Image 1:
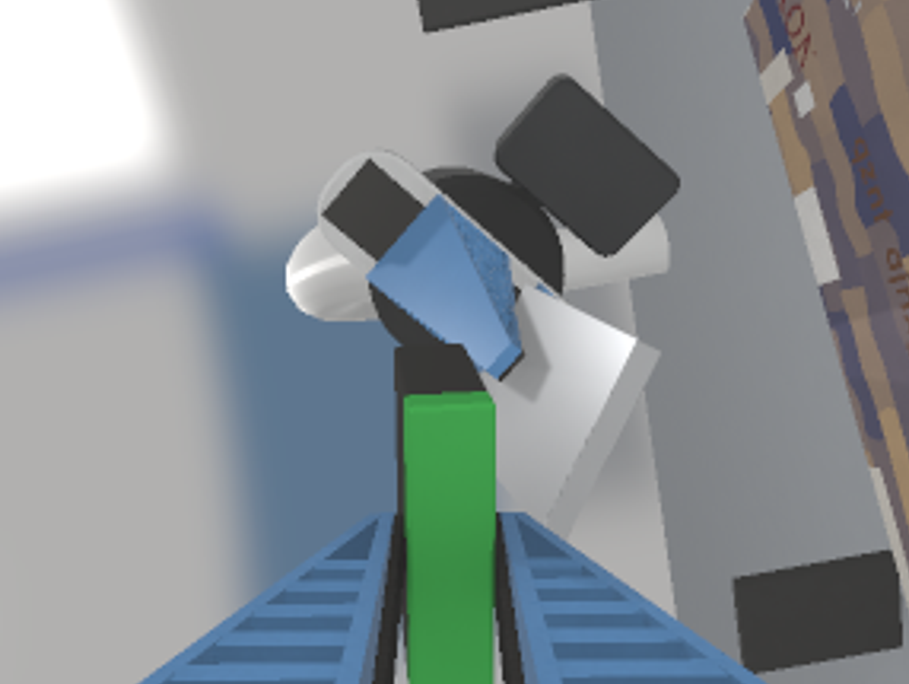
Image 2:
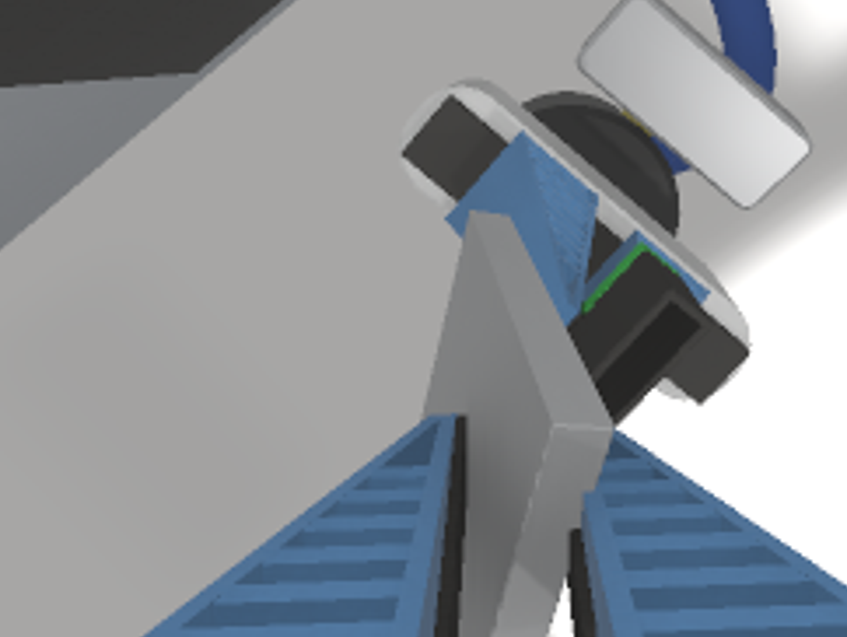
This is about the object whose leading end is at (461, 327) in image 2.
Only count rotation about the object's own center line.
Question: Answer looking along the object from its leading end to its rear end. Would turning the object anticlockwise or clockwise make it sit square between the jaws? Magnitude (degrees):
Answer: 14.7 degrees clockwise
